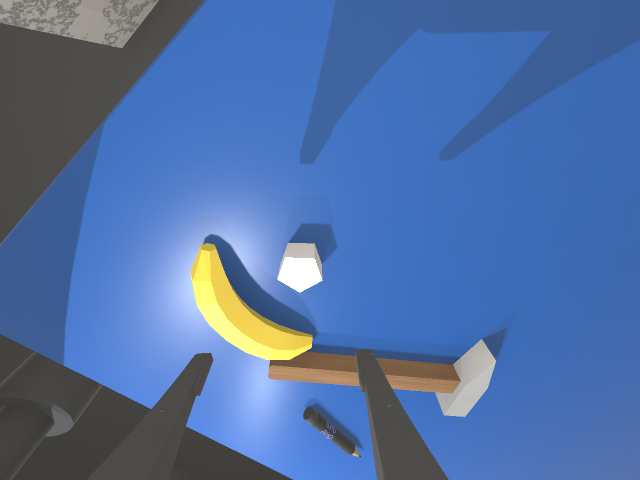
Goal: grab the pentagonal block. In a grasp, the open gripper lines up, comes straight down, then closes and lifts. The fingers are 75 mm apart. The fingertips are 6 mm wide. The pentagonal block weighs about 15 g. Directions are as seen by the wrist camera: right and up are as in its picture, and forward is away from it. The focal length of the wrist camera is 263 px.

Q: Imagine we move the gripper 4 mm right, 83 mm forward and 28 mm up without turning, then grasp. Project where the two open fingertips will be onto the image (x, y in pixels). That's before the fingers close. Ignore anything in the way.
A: (258, 279) and (347, 276)

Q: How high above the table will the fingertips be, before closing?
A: 5 mm

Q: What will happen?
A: A finger catches its edge, and pushes it aside.

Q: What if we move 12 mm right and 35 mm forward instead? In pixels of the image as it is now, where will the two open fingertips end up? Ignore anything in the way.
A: (252, 332) and (366, 329)

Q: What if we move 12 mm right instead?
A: (234, 355) and (377, 352)

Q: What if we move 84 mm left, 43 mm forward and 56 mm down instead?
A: (116, 410) and (225, 407)

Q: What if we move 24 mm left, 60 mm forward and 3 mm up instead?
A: (213, 317) and (313, 314)
